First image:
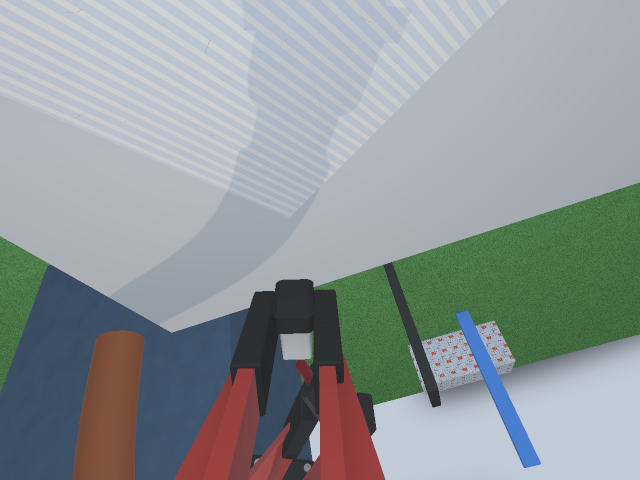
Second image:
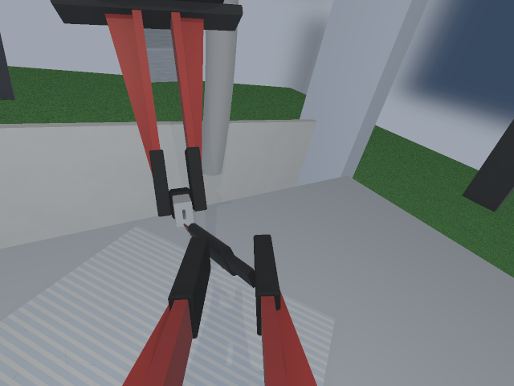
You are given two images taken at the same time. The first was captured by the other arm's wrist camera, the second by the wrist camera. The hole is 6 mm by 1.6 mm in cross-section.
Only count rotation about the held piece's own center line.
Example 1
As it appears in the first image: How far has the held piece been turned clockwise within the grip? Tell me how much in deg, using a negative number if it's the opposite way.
22

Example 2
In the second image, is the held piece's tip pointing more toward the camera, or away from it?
away
